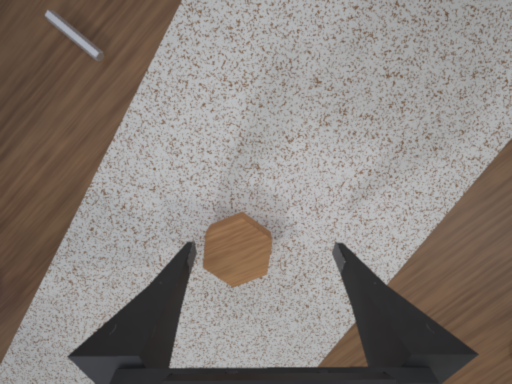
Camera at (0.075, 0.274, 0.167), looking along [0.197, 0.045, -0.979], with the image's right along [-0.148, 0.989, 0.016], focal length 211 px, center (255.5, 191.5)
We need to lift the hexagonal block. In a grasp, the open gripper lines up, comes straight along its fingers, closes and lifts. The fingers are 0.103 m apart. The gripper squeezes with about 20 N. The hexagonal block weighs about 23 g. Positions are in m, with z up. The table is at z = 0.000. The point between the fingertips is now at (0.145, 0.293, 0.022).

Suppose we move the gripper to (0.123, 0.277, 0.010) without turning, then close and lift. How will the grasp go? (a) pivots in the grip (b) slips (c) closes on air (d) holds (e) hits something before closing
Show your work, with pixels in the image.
Open fingertips: (180, 210) and (313, 211)
Their height above the table: 0.010 m
Way in: clear.
The fingers overlap it by 0.010 m from their tips.
They meet a corner or a slope.
That's too steep for friction to hold.
Answer: b
